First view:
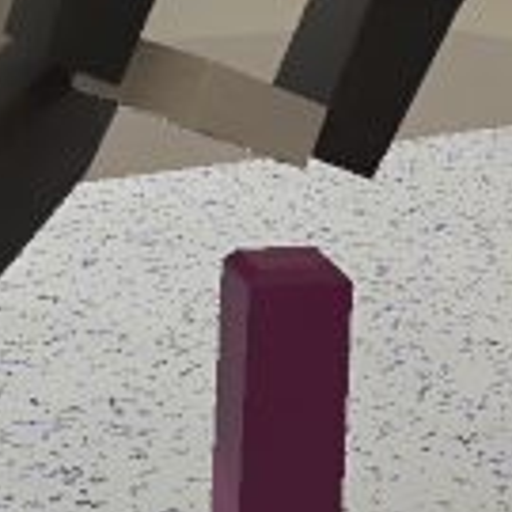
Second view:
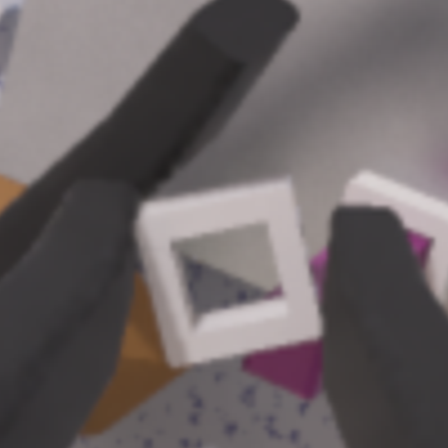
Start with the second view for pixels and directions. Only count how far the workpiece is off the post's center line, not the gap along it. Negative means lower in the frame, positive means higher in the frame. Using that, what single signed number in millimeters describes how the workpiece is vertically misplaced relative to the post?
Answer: +14 mm
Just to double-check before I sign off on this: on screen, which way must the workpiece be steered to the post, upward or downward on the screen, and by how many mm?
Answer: Downward, 14 mm
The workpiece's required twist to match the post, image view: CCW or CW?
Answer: CW
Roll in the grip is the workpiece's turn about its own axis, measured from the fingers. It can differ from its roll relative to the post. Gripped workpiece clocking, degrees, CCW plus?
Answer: +18°
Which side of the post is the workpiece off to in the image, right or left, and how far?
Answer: Left, 3 mm
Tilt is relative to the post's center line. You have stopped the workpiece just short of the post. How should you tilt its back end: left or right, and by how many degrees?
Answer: Left, 21°
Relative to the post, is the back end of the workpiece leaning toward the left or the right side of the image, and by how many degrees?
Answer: Toward the right side, 21 degrees
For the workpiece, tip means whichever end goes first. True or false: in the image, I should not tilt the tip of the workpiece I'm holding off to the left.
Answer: True
